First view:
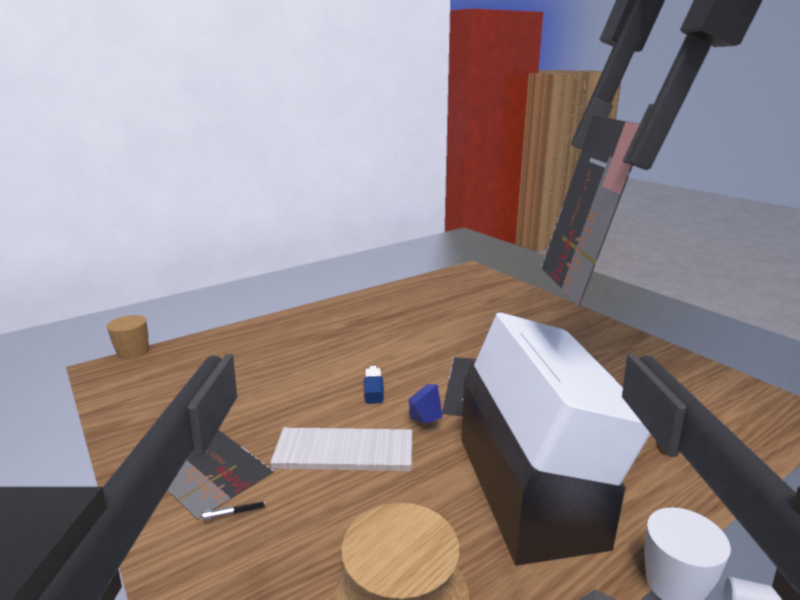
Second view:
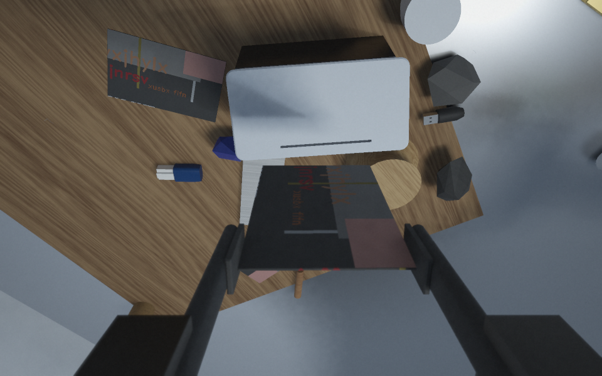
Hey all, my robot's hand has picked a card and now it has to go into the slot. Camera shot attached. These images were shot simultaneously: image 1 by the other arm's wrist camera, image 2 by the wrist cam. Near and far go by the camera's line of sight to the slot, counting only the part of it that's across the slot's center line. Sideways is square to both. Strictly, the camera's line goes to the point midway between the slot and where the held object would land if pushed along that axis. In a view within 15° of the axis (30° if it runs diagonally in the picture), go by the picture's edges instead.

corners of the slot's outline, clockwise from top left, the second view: [281, 145], [370, 139], [370, 142], [282, 148]
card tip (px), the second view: [316, 166]
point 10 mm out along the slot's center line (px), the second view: [326, 147]
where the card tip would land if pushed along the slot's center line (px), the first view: [529, 348]
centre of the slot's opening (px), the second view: [325, 143]
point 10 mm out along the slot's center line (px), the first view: [546, 339]
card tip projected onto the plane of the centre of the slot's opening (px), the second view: [314, 149]
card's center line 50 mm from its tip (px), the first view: [591, 193]
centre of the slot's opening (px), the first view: [538, 355]
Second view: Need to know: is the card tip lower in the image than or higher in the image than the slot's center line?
lower
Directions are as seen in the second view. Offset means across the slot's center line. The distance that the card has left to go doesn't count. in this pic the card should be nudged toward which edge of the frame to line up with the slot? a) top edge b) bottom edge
a
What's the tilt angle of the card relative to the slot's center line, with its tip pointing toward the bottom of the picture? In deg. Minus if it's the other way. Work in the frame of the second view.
-6.1
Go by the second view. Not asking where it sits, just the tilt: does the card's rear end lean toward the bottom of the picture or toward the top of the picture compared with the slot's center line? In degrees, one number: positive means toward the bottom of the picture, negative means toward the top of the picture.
6.1
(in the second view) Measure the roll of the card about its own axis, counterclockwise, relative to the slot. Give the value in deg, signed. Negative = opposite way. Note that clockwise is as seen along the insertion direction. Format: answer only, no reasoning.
-4.0
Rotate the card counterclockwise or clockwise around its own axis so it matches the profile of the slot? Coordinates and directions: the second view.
counterclockwise
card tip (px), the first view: [558, 285]
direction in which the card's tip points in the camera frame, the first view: [-0.23, 0.91, 0.36]
